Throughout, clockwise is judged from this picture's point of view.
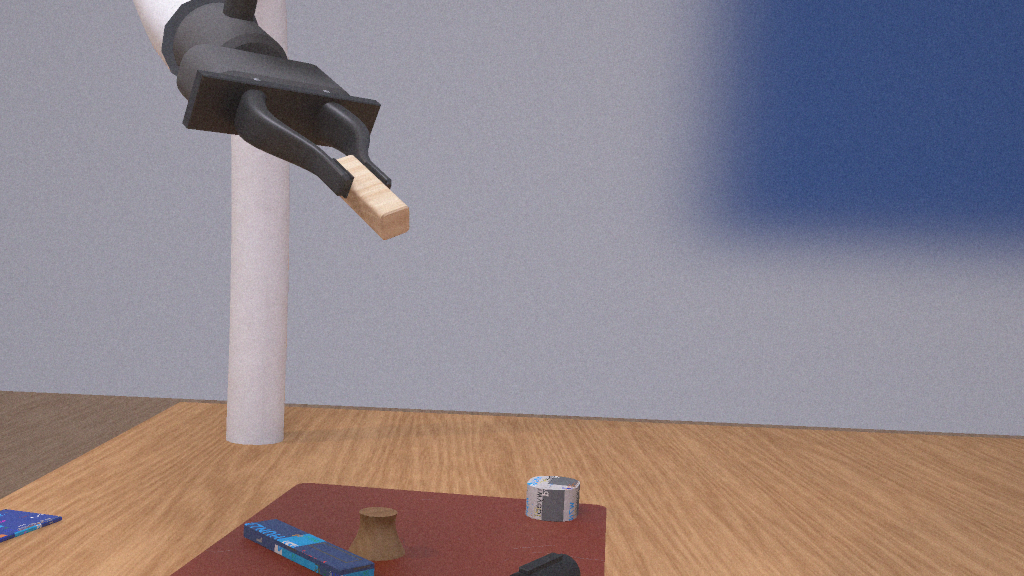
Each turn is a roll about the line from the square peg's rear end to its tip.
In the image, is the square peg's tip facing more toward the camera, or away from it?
Toward
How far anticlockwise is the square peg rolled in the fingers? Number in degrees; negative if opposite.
25.3
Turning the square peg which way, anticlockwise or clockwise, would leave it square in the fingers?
Clockwise
